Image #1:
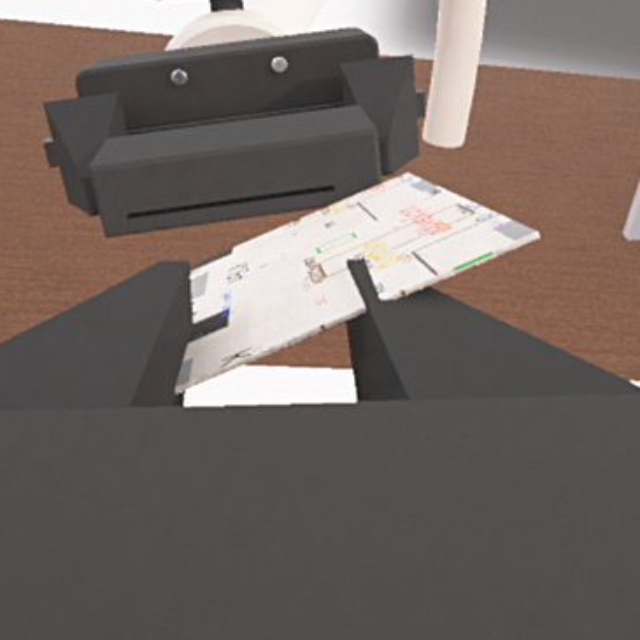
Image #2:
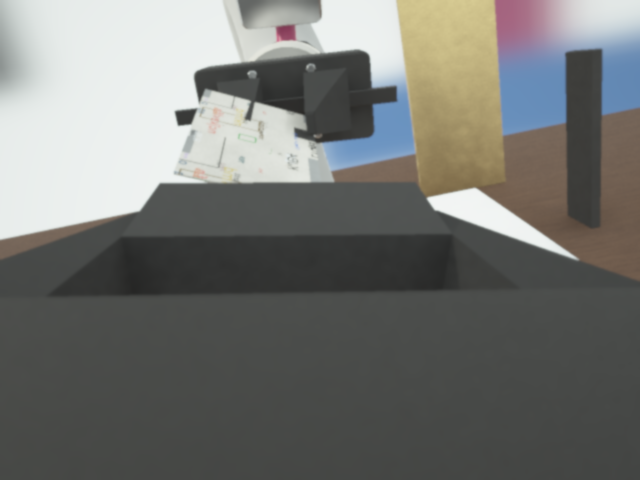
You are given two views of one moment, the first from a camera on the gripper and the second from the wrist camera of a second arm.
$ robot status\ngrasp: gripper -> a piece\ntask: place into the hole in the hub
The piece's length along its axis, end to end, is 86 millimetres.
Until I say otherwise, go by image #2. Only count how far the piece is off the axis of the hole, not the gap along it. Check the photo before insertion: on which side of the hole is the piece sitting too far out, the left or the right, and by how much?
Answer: The left, 16.4 mm
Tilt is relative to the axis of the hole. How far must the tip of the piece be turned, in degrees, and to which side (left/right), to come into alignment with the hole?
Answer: 2 degrees, left
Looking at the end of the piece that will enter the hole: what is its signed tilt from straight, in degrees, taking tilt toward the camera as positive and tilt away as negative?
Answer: -9°
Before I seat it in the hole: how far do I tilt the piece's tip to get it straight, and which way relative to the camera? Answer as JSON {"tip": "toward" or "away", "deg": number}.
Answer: {"tip": "toward", "deg": 9}
